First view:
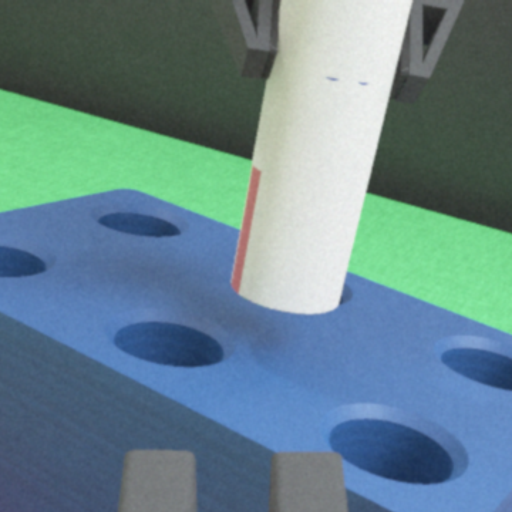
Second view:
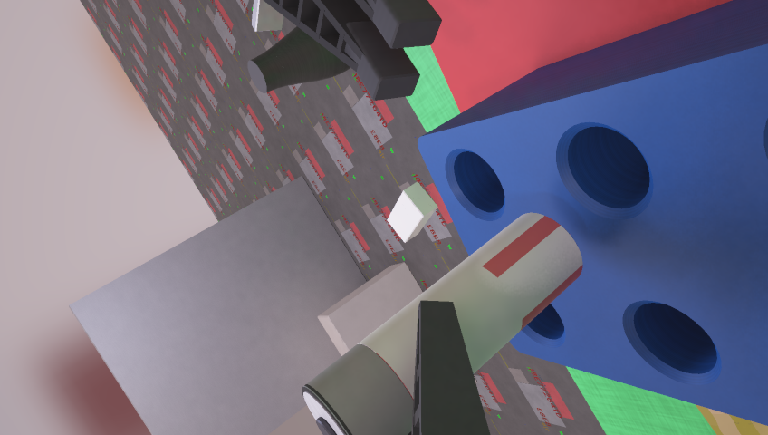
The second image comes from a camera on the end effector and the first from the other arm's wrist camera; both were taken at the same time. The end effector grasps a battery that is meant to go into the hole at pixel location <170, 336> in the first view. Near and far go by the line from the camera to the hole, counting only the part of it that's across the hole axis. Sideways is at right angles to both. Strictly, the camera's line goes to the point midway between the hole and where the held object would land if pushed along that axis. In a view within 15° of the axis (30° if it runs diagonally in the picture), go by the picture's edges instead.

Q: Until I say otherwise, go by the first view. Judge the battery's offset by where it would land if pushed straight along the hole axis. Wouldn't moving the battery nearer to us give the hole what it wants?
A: Yes
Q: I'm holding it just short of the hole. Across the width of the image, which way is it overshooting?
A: To the right.
